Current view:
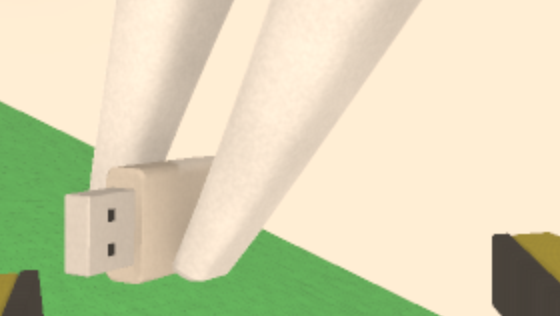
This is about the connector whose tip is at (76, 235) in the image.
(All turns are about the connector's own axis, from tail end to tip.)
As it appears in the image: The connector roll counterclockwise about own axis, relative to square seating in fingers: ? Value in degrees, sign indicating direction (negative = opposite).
23
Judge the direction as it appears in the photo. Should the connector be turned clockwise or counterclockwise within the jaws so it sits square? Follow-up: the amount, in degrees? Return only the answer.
clockwise, 23°
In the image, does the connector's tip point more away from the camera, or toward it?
toward
